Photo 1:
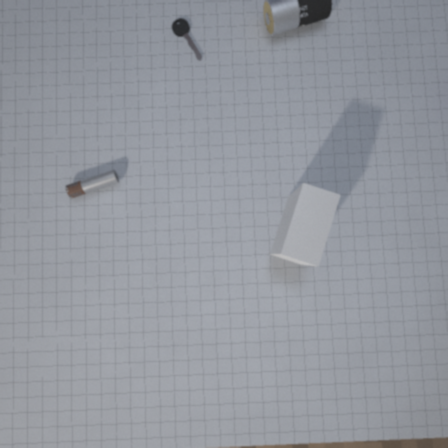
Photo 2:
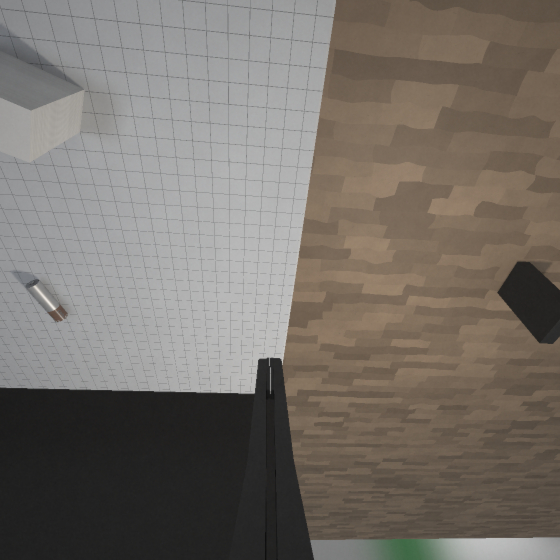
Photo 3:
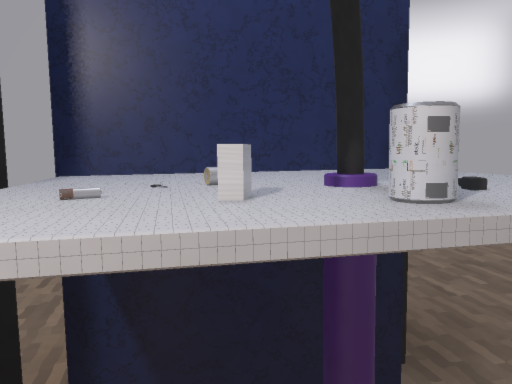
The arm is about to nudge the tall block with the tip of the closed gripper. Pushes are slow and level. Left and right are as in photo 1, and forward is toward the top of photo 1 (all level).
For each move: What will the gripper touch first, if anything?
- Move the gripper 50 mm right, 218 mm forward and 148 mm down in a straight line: The tall block
